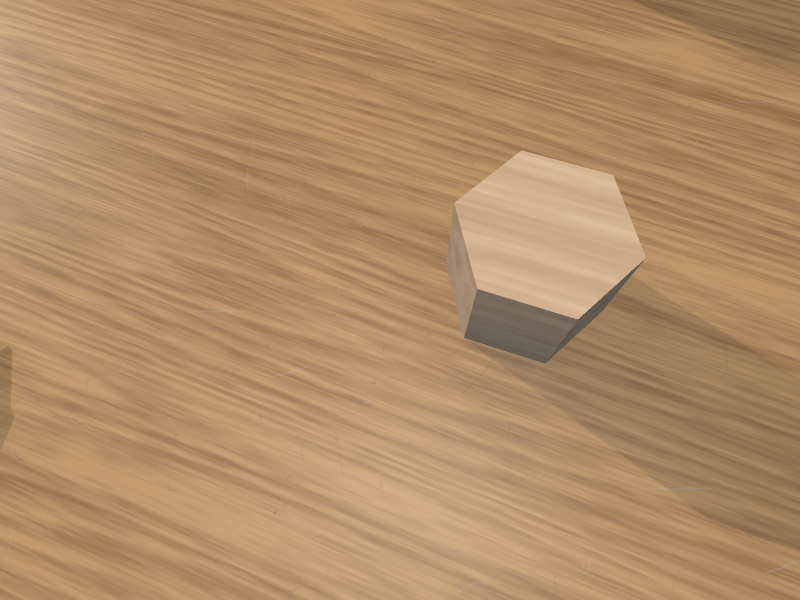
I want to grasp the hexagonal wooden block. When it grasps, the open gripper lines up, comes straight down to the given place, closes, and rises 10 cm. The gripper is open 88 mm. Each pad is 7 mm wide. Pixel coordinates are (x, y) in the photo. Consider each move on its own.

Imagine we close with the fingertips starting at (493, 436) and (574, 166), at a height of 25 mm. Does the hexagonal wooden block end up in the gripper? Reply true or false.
true

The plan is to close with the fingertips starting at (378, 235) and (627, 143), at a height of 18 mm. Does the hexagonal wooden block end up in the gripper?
No.

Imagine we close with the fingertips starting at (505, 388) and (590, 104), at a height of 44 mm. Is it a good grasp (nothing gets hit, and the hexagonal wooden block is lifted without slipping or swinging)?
No.

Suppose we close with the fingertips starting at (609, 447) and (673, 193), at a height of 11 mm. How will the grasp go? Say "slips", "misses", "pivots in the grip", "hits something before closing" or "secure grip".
misses

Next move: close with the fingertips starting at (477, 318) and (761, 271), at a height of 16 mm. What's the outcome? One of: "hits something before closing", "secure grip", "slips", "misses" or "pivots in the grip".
hits something before closing

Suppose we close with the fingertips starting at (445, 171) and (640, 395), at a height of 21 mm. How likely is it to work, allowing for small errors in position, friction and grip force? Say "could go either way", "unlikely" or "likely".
likely
